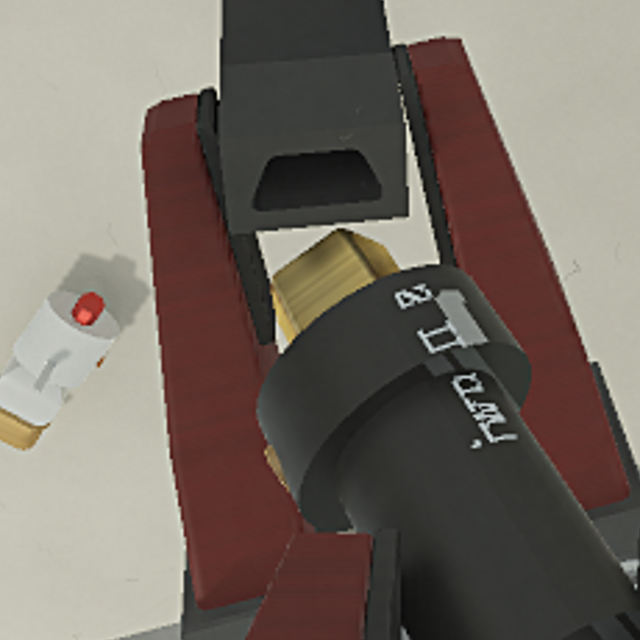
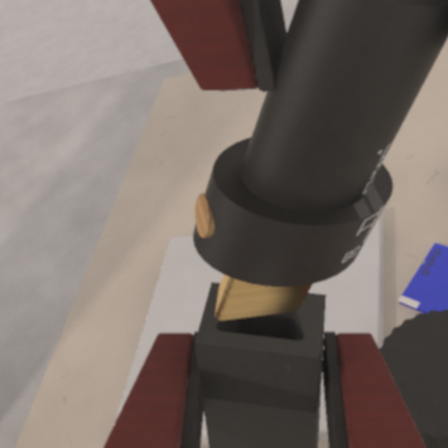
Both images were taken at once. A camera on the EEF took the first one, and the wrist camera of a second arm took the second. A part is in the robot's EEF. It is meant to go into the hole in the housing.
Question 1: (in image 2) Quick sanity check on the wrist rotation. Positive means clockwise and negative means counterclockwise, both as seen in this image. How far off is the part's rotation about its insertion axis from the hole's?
-27°
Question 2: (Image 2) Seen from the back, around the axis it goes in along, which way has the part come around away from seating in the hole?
Counterclockwise
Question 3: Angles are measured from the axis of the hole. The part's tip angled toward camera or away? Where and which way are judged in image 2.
away
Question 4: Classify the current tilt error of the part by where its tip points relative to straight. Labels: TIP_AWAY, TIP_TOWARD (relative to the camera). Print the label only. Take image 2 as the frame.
TIP_AWAY
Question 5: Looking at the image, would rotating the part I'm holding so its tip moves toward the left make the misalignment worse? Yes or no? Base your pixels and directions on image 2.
Yes
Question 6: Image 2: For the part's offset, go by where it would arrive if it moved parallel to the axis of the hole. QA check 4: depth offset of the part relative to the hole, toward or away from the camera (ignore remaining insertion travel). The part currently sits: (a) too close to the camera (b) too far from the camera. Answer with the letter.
a
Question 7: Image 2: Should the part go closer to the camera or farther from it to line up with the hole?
Farther
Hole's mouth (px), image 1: (316, 179)
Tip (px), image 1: (318, 267)
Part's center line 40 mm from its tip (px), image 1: (476, 537)
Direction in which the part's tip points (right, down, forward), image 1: [-0.45, -0.45, 0.77]
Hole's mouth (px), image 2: (262, 317)
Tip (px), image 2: (253, 298)
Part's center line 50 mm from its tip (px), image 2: (371, 26)
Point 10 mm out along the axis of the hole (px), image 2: (260, 277)
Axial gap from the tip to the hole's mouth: 10.1 mm
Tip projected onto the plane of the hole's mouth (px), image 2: (255, 339)
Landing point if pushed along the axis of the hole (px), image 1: (314, 212)
